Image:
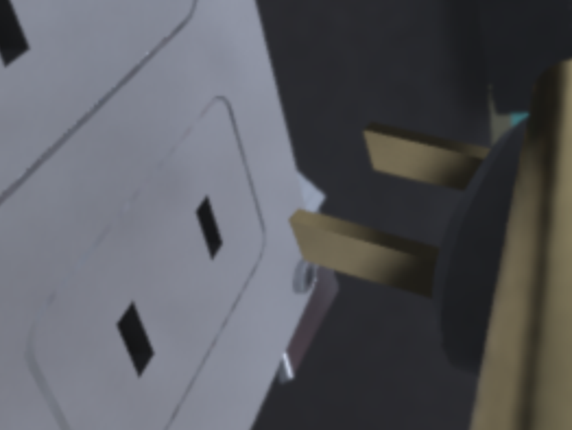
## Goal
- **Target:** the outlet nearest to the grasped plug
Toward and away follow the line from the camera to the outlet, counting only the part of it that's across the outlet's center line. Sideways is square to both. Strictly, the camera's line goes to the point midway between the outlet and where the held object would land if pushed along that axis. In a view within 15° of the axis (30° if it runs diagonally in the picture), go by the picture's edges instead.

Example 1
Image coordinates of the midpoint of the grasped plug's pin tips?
[336, 186]
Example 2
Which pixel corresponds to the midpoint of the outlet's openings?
[175, 279]
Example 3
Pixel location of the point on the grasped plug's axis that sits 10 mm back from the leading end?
[415, 207]
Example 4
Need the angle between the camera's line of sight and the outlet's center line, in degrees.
61
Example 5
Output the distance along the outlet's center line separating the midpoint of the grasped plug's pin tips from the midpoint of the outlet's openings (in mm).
12.1
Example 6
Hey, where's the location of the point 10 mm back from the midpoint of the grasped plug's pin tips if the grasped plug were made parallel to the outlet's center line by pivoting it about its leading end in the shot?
[426, 186]
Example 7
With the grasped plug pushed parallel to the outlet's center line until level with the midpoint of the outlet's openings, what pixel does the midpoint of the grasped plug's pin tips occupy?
[227, 186]
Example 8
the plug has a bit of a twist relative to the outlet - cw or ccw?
ccw
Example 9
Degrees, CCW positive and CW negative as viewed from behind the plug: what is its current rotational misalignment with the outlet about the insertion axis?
5°
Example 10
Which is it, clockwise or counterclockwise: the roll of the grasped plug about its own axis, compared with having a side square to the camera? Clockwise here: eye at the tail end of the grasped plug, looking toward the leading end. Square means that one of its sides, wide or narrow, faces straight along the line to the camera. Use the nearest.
Clockwise
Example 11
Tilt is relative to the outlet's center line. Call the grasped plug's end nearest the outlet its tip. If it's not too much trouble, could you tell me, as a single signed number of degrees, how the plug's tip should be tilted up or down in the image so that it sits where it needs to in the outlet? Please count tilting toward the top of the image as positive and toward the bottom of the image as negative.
-13°
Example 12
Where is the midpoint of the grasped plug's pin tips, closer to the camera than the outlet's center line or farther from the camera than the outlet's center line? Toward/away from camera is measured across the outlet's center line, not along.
Farther
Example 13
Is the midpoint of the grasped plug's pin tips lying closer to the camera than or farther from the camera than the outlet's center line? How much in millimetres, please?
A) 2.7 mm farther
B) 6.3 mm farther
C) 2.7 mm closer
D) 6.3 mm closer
B
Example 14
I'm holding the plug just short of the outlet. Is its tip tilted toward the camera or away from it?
Away from the camera.
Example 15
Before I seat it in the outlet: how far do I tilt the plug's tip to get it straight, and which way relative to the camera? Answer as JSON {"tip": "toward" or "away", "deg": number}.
{"tip": "toward", "deg": 12}
